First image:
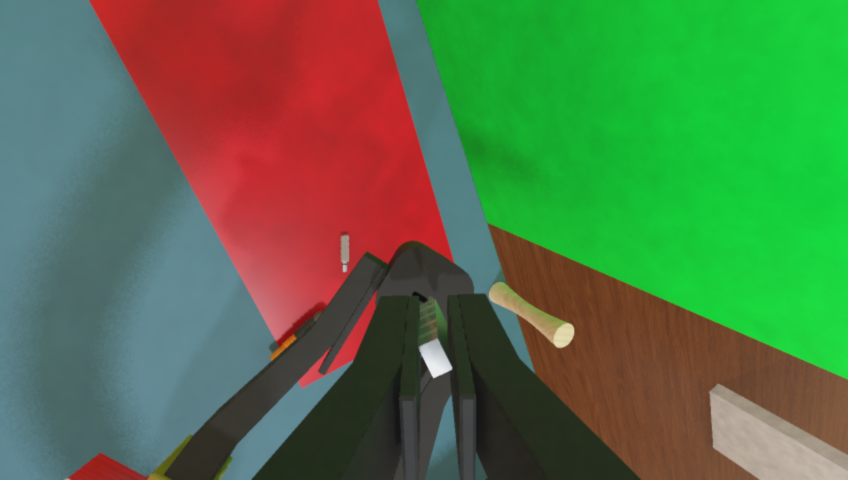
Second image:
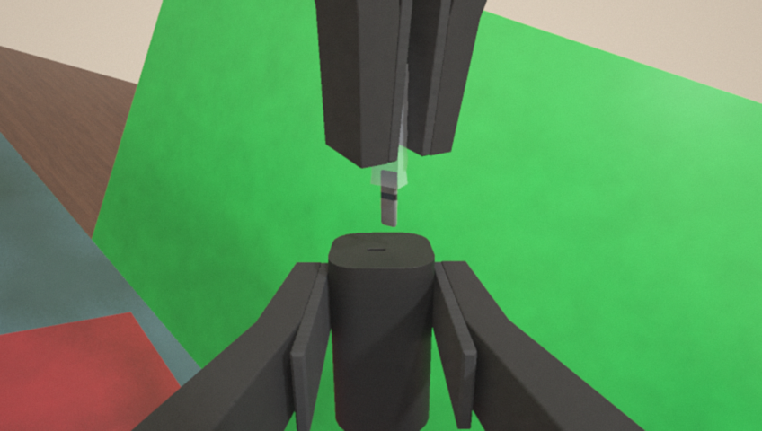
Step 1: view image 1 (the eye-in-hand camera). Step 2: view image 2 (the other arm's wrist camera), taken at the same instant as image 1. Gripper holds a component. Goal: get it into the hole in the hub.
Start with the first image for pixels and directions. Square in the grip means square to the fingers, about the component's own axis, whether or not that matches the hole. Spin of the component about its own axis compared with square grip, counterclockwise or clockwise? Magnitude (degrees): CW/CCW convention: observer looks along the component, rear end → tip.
counterclockwise, 24°

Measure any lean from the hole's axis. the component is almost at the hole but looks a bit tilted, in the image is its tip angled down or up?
its tip is angled up.

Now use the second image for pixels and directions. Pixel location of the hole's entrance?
(376, 249)

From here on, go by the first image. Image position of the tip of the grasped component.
(432, 302)

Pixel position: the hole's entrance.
(419, 297)

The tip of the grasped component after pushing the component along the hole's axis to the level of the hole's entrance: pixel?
(430, 299)

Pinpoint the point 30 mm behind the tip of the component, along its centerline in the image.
(434, 343)

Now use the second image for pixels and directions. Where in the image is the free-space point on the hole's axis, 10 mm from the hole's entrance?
(376, 210)

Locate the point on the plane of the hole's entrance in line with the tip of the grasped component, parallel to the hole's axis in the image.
(388, 247)

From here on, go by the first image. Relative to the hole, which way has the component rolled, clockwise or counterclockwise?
clockwise

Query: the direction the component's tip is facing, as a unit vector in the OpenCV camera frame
[0.01, -0.14, 0.99]

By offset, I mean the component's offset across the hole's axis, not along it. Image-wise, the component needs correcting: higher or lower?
Higher

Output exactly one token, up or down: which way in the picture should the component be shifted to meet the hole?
up

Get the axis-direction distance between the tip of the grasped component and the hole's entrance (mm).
6.0 mm

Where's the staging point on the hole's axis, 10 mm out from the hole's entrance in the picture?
(421, 303)

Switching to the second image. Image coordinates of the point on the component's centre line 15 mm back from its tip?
(388, 166)

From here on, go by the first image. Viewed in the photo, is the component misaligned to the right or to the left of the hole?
Right

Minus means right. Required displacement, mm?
3.4 mm

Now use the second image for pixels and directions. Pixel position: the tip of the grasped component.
(389, 225)

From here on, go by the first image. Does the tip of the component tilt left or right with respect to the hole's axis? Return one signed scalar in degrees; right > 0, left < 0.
4

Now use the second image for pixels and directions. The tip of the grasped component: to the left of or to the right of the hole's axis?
right

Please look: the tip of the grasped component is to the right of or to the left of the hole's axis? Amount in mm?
right, 3.2 mm
